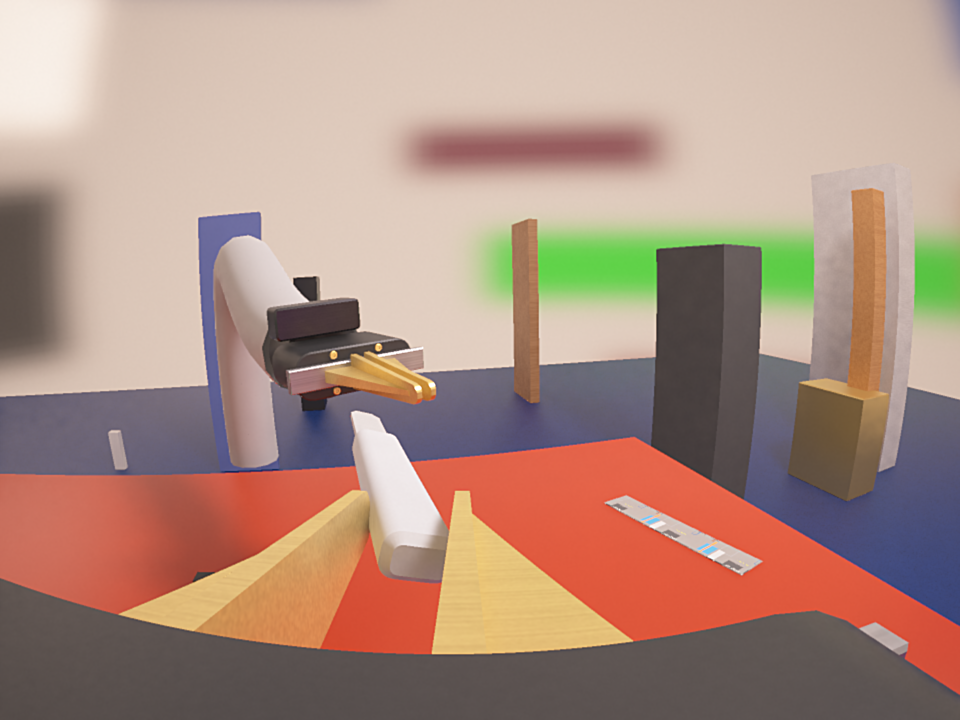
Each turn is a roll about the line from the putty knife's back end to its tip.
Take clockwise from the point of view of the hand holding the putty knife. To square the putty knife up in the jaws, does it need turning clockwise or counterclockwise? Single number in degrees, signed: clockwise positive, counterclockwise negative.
-16
